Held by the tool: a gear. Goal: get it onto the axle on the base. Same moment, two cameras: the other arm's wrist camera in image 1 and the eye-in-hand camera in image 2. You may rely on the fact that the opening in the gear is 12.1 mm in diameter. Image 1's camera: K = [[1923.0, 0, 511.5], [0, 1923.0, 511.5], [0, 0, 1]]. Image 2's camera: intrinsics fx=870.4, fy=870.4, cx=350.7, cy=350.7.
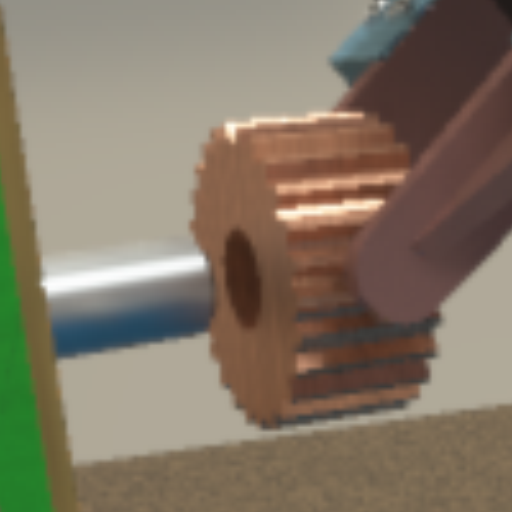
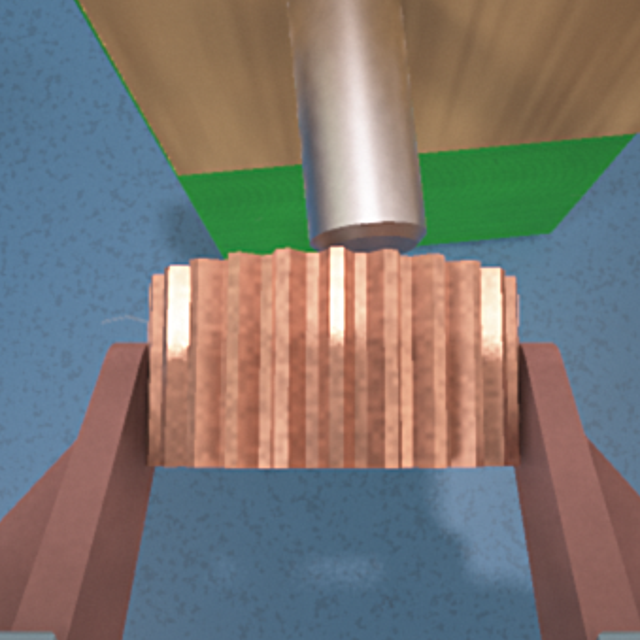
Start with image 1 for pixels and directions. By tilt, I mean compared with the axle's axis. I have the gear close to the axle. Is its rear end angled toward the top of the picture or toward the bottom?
Bottom
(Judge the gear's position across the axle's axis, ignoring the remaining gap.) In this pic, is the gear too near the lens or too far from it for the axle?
Too near
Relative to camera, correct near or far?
Far
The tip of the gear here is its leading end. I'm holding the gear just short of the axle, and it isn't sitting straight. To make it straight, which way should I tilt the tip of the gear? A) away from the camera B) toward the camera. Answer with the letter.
B
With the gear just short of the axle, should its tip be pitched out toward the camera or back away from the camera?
Out toward the camera
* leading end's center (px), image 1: [242, 279]
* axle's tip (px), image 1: [199, 284]
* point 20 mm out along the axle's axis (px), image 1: [348, 260]
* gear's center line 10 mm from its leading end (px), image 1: [321, 269]
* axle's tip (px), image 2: [369, 249]
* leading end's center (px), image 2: [334, 289]
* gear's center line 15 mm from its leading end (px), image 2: [334, 441]
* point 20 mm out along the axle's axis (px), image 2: [389, 450]
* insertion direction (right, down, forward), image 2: [-0.10, -0.99, 0.14]
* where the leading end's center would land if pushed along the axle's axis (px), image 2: [330, 252]
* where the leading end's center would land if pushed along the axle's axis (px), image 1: [212, 284]
